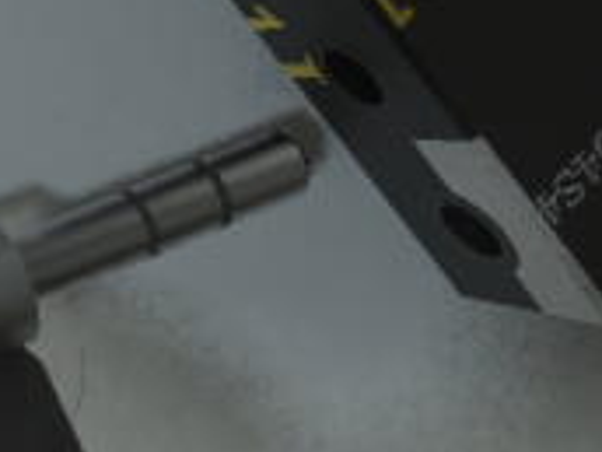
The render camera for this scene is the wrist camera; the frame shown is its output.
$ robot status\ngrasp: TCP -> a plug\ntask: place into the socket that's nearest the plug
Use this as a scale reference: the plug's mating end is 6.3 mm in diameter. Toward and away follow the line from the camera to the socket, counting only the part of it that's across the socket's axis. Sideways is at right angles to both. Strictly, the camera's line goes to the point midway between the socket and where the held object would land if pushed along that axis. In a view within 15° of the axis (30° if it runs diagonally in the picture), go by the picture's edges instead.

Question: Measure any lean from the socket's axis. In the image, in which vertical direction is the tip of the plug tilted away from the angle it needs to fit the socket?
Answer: Down
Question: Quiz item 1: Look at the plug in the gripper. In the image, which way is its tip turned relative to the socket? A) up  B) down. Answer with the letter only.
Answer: B
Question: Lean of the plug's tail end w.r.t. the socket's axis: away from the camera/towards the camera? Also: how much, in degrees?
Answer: towards, 10°
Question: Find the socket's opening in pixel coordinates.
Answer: (353, 78)
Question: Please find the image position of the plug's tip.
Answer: (295, 160)
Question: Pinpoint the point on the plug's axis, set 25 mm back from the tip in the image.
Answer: (55, 257)
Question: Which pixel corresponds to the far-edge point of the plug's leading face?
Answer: (285, 167)
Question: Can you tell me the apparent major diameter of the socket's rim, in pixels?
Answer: 75 px
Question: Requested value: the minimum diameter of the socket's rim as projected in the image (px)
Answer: 30 px
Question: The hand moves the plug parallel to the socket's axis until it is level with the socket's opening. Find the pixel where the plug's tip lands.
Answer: (374, 82)
